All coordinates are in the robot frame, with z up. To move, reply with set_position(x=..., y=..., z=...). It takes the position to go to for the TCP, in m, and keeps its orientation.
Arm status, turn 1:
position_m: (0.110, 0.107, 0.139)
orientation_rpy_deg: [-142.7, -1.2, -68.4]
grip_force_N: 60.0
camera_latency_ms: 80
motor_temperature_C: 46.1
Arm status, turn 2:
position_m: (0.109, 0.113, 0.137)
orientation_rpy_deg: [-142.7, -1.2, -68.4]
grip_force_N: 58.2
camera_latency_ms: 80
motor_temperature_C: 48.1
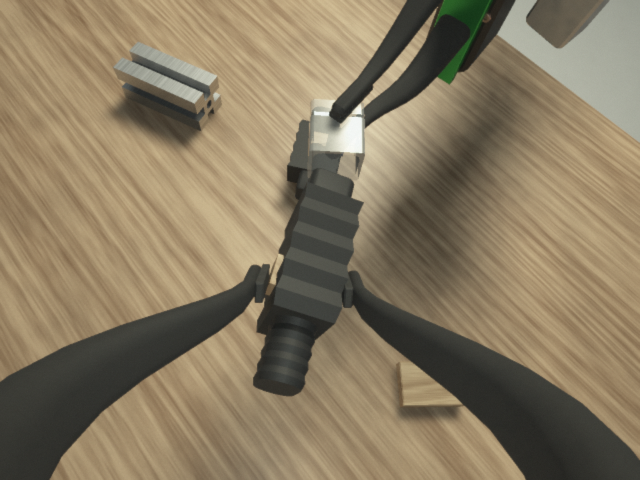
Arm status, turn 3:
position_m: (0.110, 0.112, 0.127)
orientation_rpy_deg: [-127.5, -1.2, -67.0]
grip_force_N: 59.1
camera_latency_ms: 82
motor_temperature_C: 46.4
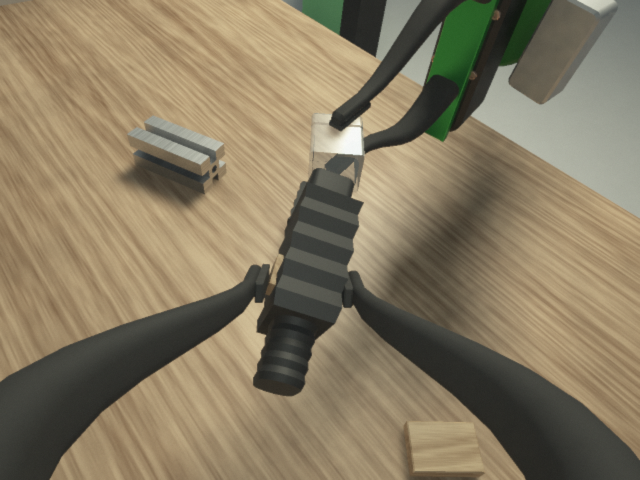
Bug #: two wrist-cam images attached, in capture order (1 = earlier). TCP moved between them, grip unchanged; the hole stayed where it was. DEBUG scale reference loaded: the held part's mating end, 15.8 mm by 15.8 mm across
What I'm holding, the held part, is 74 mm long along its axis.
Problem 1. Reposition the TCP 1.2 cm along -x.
set_position(x=0.098, y=0.112, z=0.127)
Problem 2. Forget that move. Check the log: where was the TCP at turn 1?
(0.110, 0.107, 0.139)
